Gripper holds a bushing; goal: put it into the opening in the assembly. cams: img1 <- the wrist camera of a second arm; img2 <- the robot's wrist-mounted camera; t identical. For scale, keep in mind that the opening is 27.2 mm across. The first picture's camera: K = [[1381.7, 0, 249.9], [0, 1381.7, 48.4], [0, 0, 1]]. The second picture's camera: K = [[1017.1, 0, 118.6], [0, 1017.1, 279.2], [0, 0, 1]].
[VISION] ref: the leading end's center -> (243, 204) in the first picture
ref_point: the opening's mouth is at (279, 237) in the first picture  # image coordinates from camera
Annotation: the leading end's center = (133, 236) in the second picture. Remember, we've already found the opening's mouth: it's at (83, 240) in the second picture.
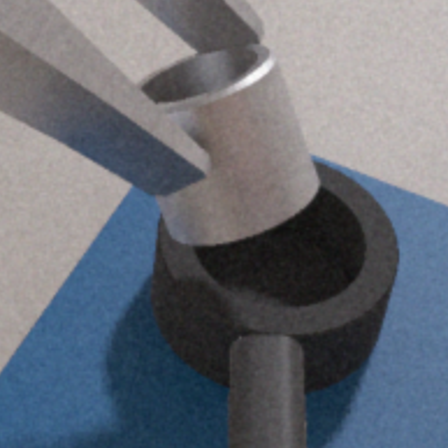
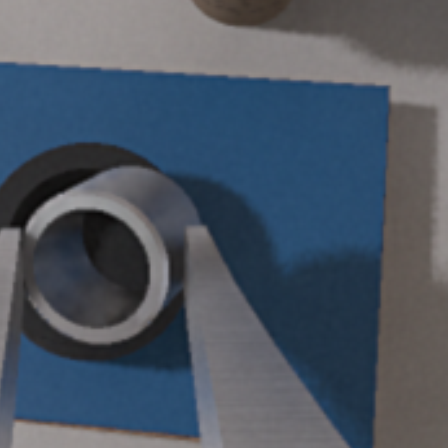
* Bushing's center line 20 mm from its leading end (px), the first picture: (197, 77)
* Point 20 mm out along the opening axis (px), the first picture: (296, 145)
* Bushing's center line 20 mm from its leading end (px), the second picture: (91, 268)
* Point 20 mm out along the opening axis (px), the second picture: (68, 202)
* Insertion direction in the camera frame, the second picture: [0.09, 0.26, 0.96]
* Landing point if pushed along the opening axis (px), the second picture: (140, 264)
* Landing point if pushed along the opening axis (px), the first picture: (232, 275)
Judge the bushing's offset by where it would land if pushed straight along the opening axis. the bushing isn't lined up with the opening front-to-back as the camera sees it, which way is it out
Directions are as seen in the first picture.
forward, toward the camera
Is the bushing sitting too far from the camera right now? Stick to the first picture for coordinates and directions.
No
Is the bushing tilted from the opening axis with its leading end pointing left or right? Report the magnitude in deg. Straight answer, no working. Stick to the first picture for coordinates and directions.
Right, 27°
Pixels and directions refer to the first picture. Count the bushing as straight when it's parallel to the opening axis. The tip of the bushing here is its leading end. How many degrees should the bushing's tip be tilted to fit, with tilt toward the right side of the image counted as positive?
-27°
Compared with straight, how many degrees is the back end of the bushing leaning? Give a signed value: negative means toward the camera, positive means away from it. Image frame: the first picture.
+21°
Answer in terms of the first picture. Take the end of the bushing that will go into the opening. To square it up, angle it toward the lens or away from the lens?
Away from the lens
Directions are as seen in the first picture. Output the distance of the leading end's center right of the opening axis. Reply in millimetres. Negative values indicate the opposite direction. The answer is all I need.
-6
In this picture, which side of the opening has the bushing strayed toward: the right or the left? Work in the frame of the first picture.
It has strayed toward the left.
